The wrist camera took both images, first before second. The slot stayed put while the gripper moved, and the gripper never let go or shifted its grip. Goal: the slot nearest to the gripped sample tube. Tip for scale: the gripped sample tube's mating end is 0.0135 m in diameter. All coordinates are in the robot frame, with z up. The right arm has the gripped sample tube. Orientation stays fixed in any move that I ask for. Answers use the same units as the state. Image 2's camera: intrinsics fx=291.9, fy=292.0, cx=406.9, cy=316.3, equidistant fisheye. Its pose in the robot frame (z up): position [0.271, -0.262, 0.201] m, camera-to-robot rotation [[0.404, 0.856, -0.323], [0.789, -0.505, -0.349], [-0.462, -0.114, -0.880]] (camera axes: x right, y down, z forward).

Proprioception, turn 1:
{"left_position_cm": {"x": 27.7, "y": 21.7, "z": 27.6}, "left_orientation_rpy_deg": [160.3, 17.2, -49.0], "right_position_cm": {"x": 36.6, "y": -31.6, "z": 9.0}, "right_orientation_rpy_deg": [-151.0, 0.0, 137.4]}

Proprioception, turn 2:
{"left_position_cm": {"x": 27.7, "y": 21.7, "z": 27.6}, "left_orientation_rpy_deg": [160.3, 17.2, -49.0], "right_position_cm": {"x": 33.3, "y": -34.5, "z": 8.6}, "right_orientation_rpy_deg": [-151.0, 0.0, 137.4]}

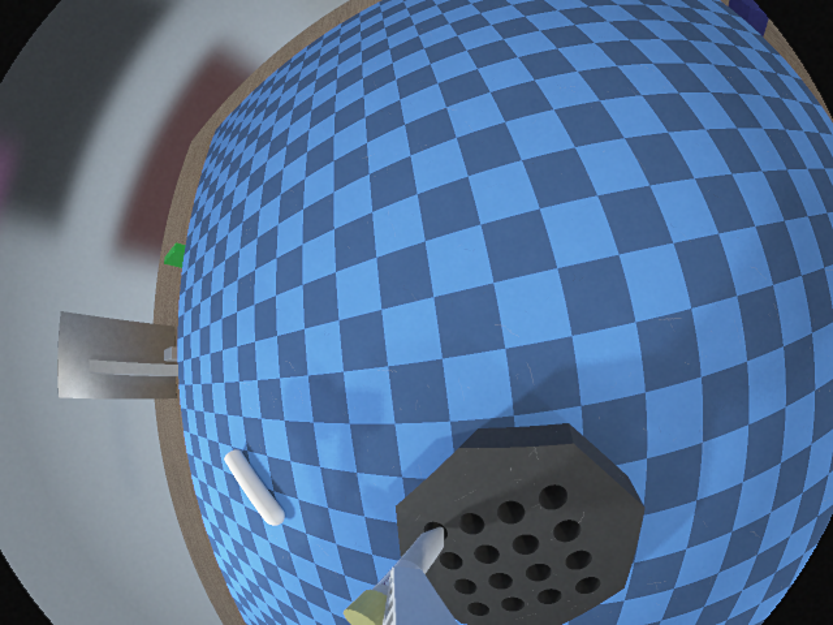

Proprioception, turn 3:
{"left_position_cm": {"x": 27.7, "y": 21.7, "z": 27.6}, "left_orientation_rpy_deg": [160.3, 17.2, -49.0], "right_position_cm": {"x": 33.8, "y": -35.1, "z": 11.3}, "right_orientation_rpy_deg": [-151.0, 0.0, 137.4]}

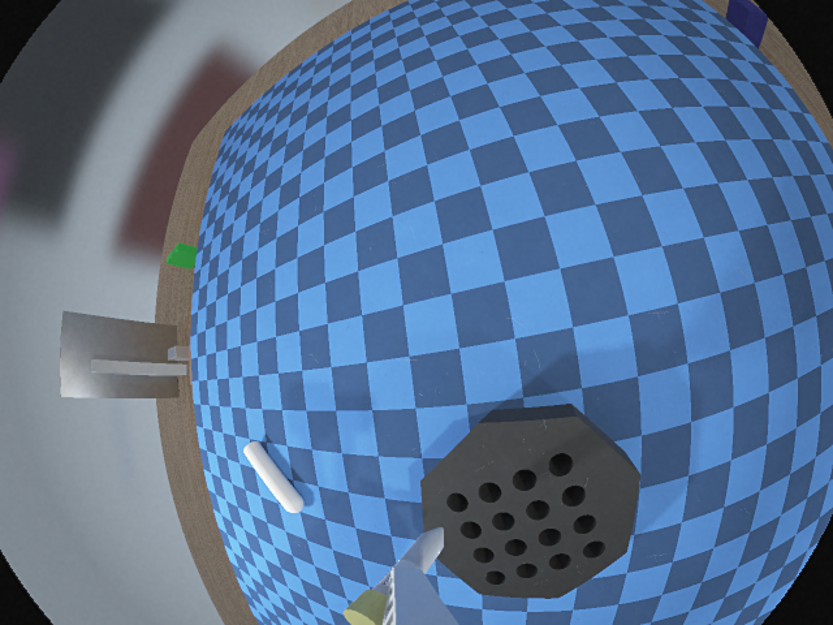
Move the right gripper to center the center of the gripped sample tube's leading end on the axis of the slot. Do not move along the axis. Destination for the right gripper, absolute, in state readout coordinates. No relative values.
{"x": 33.6, "y": -35.0, "z": 11.3}
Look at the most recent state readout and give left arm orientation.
[160.3, 17.2, -49.0]
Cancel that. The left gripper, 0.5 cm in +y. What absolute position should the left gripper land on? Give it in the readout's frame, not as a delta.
{"x": 27.7, "y": 22.2, "z": 27.6}
